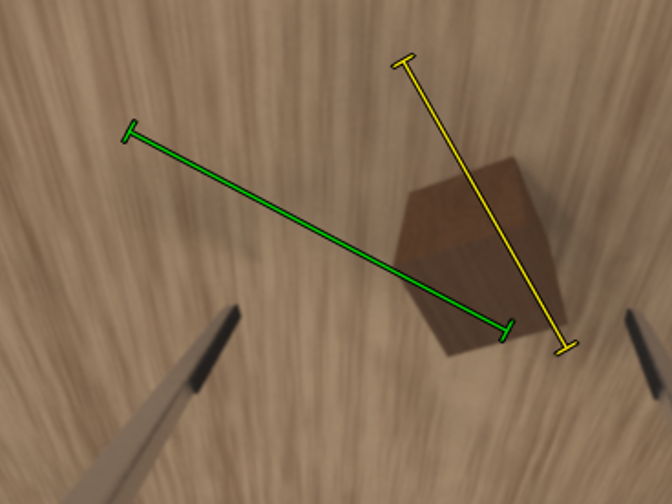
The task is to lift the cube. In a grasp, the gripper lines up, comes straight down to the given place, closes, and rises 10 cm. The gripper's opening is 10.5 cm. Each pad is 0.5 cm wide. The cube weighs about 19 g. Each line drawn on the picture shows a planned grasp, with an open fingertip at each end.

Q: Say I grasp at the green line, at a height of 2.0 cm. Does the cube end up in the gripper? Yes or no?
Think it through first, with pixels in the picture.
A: Open fingertips: (129, 131) and (506, 330)
Way in: clear.
The fingers overlap it by 1.2 cm from their tips.
They only catch its edge, so the first finger pushes it aside.
Answer: No
